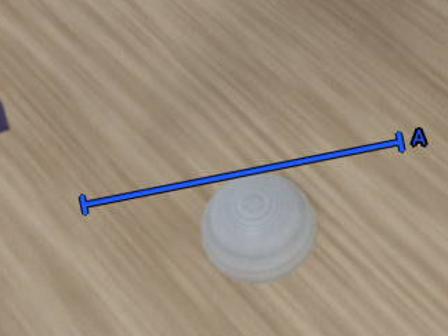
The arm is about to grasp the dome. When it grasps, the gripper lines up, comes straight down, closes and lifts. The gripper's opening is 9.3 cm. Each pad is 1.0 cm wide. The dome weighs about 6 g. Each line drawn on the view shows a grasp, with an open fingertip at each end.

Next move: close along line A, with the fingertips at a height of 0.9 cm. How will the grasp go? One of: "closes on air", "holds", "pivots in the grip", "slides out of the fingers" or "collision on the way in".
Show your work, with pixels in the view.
Open fingertips: (83, 205) and (400, 141)
Way in: clear.
The fingers overlap it by 0.4 cm from their tips.
They meet a corner or a slope.
That's too steep for friction to hold.
Answer: slides out of the fingers
